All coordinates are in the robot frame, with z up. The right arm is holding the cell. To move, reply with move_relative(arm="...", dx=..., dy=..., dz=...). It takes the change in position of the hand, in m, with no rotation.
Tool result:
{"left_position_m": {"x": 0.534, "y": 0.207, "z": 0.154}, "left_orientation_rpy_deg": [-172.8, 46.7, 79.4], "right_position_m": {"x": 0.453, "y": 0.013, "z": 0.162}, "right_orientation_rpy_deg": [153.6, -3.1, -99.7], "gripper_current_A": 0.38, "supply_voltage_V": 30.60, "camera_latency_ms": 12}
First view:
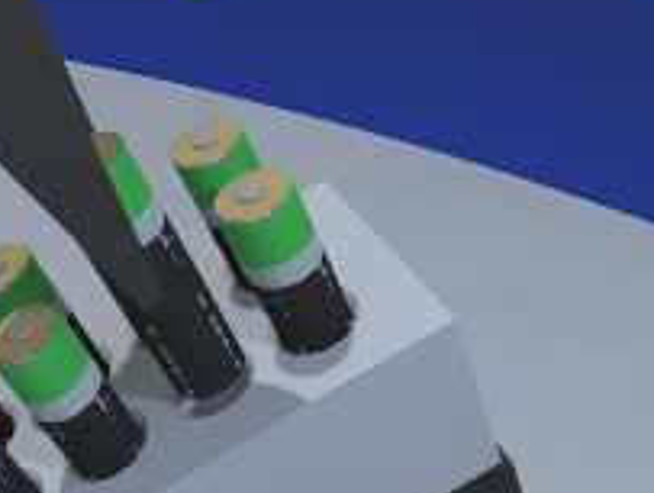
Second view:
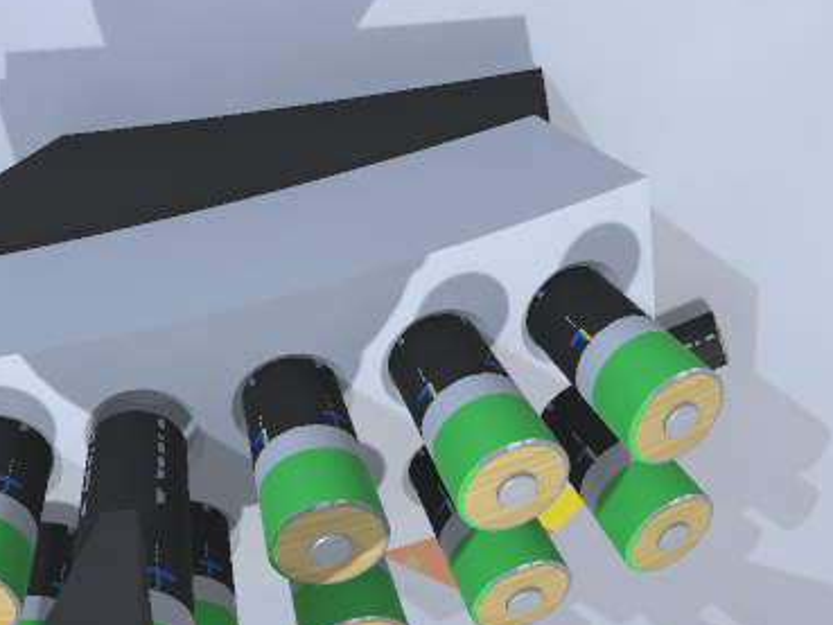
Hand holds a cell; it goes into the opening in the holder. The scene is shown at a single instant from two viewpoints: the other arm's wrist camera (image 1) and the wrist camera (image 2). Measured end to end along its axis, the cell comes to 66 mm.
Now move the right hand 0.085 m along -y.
move_relative(arm="right", dx=0.000, dy=-0.085, dz=0.000)
